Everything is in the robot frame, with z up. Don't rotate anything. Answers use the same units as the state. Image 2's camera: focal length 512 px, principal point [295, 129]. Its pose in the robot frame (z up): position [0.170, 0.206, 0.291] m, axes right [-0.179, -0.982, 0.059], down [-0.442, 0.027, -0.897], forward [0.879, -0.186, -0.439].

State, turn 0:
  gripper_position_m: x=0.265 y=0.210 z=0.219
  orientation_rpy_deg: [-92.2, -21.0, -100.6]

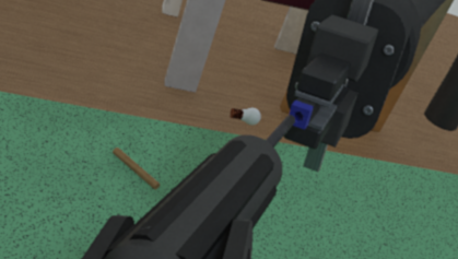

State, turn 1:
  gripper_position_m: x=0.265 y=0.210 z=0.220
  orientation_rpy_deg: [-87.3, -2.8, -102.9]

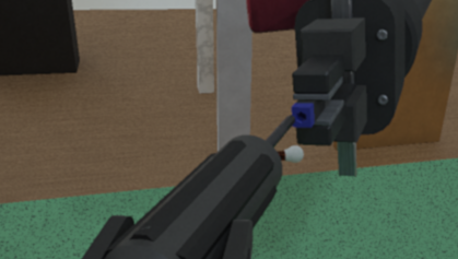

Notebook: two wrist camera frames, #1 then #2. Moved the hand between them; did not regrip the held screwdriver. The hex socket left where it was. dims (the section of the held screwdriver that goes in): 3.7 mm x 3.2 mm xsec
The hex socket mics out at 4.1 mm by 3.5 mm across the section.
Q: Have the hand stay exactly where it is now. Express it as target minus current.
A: x=0.000 y=0.000 z=0.000
